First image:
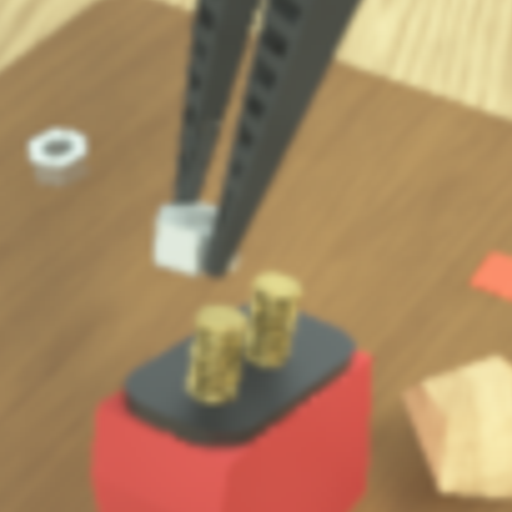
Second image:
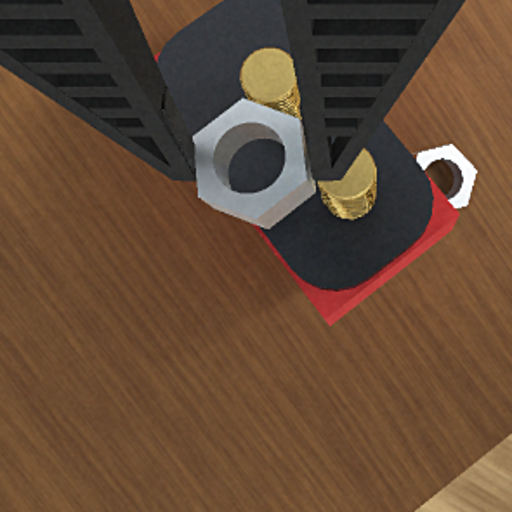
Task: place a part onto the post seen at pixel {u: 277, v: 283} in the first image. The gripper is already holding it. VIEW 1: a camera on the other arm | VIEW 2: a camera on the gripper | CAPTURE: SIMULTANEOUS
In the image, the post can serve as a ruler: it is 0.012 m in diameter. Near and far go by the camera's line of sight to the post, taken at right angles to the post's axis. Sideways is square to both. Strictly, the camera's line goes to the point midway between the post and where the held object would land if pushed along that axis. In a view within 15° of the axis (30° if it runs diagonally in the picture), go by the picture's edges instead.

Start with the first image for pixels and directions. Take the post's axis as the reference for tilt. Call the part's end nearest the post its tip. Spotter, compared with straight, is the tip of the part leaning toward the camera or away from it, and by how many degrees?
Toward the camera, 5°
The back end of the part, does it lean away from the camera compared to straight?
Yes
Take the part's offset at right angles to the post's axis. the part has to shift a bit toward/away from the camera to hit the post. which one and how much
away, 9.0 mm
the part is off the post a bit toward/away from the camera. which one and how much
toward, 9.0 mm
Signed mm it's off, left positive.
20.3 mm
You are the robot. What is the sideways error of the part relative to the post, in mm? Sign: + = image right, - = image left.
-20.3 mm
